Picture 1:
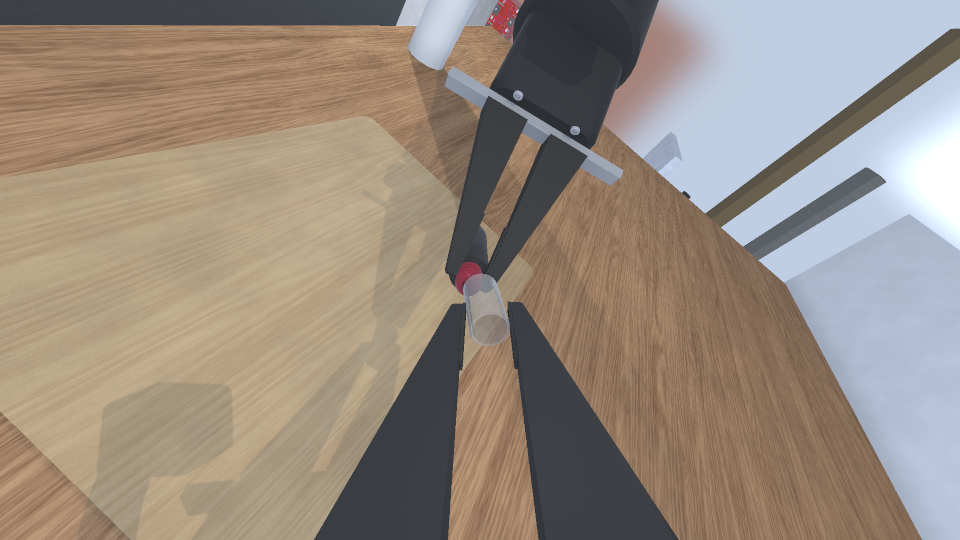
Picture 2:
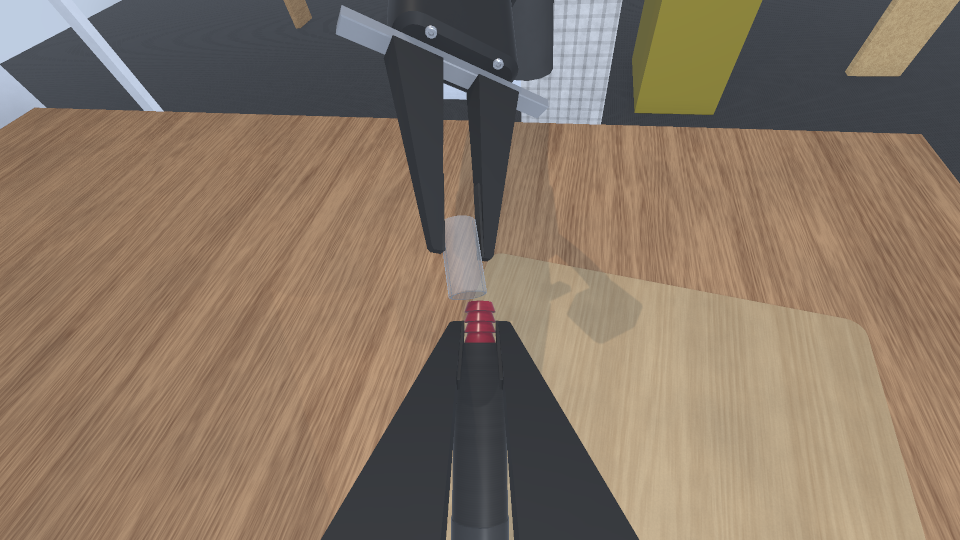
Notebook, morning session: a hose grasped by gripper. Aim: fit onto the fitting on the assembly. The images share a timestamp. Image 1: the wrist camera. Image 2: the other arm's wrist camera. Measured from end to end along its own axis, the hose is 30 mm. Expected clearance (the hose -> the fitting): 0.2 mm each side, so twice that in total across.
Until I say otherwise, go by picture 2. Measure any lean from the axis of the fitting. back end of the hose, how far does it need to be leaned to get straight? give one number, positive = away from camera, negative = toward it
-2.8°
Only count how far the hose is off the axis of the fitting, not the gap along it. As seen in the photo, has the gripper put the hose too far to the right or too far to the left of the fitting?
It has put it too far to the left.
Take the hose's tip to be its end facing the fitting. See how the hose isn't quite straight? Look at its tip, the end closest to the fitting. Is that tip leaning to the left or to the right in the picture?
Right
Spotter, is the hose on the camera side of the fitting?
Yes
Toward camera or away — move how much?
2.2 mm away from the camera.
